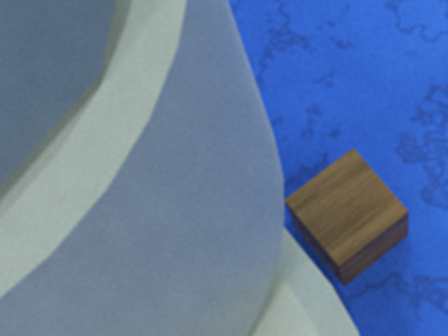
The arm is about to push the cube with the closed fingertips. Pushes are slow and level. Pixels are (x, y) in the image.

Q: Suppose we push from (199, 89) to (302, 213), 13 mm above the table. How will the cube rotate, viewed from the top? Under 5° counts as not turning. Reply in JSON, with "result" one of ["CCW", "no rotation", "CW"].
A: {"result": "CCW"}
